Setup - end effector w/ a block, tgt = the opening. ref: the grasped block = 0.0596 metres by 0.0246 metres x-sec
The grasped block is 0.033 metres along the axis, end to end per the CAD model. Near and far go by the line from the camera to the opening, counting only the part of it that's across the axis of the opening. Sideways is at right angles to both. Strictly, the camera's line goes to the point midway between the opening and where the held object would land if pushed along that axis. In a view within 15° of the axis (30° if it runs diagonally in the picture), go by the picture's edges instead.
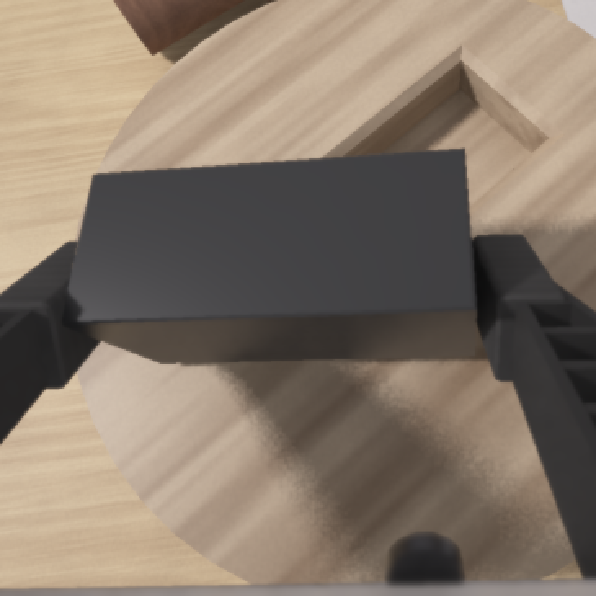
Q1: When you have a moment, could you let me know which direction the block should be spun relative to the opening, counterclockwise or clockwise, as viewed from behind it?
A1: Counterclockwise

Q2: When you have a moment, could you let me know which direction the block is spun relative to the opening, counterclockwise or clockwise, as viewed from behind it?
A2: Clockwise

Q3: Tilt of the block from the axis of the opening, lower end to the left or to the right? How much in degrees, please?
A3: Right, 1°

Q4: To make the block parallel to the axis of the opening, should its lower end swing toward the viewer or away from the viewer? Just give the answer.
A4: Away

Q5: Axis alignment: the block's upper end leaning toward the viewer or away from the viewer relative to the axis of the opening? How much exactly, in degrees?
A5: Away, 5°

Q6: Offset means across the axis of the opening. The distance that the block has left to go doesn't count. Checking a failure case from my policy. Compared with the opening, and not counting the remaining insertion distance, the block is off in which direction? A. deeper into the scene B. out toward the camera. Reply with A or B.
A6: B
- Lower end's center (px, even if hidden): x=316, y=296
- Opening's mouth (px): x=398, y=181
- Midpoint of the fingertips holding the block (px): x=297, y=273
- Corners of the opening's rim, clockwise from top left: x=244, y=230, x=461, y=55, x=551, y=133, x=325, y=329
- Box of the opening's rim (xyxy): [244, 55, 551, 329]
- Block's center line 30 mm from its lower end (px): x=270, y=240
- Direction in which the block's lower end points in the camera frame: [0.14, 0.41, 0.90]
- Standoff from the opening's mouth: 3.2 mm
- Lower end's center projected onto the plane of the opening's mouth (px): x=319, y=299
